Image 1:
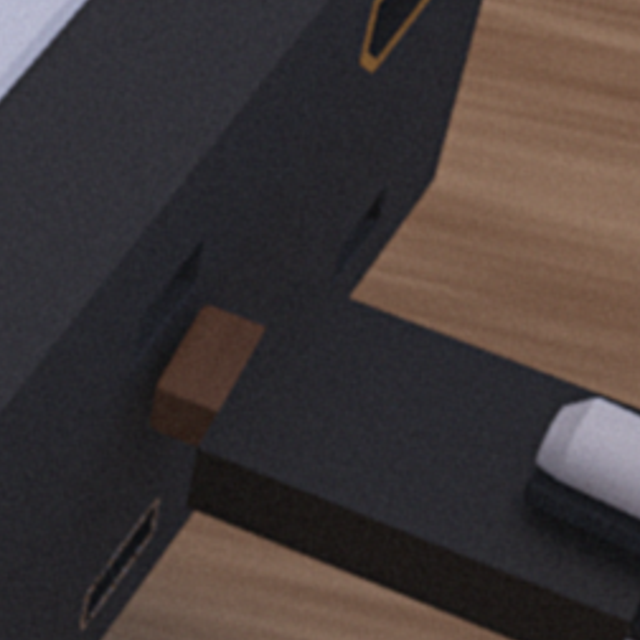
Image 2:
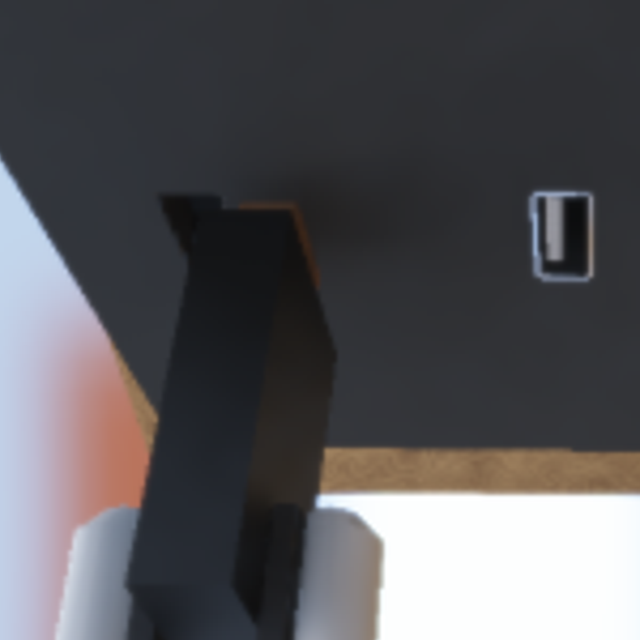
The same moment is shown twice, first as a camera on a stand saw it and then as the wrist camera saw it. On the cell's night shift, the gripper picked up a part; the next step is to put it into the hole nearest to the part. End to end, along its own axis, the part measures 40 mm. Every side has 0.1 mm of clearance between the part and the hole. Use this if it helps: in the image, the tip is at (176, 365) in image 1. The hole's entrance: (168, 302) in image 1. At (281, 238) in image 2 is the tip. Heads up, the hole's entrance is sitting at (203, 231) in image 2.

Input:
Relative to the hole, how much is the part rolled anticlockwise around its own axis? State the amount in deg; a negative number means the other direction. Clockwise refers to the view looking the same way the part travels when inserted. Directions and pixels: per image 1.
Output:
2
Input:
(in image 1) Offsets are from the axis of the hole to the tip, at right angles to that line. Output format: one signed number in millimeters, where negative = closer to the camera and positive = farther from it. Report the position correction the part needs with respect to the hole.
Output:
-6
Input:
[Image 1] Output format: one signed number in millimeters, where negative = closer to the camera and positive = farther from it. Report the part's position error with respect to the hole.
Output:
6
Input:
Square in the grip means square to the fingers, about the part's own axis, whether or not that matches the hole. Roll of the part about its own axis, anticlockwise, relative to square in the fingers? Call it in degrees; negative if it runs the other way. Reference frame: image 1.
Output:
0
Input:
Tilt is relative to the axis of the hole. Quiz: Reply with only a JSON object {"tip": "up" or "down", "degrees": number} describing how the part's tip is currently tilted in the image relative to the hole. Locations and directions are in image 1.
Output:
{"tip": "down", "degrees": 4}
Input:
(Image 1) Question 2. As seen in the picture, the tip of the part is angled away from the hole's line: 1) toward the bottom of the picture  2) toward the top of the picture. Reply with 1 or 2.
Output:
1
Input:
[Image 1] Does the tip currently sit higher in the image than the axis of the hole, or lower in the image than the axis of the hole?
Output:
lower
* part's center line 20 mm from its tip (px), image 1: (412, 458)
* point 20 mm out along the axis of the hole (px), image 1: (401, 411)
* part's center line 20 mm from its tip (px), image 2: (251, 422)
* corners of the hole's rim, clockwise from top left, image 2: (157, 195), (219, 196), (246, 264), (188, 263)
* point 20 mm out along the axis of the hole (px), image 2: (174, 423)
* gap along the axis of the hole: 1 mm
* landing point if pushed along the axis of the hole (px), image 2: (282, 226)
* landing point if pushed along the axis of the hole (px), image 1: (162, 358)
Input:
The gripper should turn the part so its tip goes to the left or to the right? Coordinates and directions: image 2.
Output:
So the tip goes to the left.
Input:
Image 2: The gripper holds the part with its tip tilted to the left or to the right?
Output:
The tip is tilted to the right.
